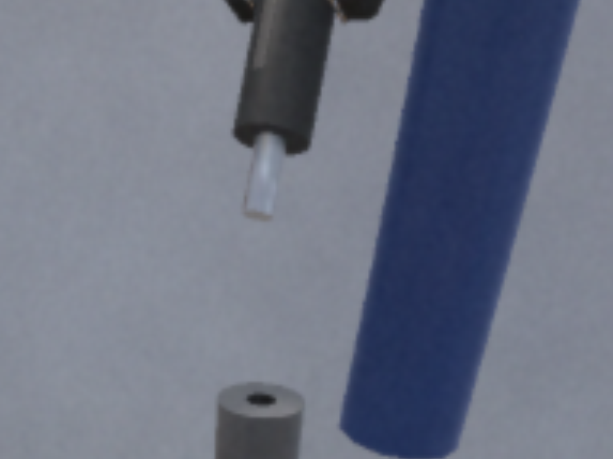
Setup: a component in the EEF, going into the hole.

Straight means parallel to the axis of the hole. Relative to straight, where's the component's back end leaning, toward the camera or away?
It's leaning away from the camera.
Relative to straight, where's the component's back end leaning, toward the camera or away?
It's leaning away from the camera.
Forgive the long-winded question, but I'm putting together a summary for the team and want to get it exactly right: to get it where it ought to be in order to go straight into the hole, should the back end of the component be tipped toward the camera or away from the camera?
Toward
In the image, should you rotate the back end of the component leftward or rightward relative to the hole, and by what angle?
Leftward, 7°
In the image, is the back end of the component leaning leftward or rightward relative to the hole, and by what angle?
Rightward, 7°
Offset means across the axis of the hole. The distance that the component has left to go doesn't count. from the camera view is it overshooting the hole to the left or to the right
to the left
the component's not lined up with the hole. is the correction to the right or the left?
to the right
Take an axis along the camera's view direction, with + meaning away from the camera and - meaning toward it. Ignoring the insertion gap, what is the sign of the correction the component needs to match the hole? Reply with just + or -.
+
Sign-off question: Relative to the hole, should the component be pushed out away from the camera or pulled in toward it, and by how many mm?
Out away from the camera, 3 mm
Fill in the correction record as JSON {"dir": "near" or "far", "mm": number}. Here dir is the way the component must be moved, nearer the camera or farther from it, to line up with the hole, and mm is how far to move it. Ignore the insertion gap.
{"dir": "far", "mm": 3}
